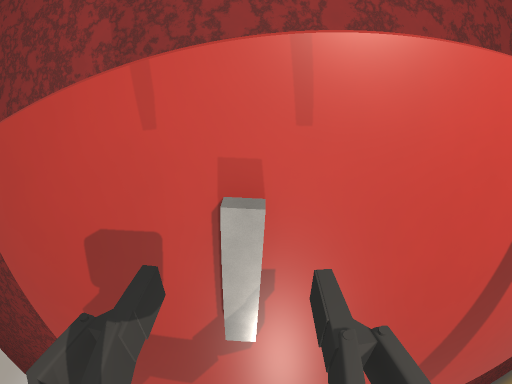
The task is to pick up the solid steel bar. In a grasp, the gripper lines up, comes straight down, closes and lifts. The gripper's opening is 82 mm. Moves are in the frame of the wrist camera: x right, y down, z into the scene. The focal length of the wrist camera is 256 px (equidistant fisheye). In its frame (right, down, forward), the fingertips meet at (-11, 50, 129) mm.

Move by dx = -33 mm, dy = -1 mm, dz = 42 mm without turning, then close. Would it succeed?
No

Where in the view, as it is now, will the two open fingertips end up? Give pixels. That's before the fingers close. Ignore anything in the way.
(140, 257) and (250, 263)

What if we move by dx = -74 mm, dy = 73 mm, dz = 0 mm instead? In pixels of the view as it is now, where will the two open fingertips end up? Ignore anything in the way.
(84, 358) and (187, 383)

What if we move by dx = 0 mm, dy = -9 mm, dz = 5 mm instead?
(162, 263) and (310, 266)

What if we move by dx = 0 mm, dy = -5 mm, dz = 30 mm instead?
(176, 259) and (302, 261)

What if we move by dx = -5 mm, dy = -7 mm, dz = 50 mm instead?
(177, 249) and (290, 251)

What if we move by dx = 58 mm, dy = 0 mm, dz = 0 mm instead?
(267, 285) and (404, 275)

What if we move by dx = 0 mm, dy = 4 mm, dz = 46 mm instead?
(184, 265) and (297, 267)

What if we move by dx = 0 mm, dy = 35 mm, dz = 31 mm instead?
(181, 311) and (299, 314)
